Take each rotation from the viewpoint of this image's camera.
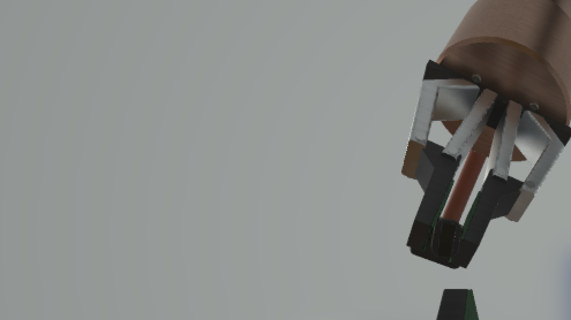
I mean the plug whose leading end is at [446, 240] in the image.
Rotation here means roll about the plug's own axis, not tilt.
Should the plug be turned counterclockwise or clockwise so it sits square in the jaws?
clockwise

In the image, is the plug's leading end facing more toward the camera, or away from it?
toward
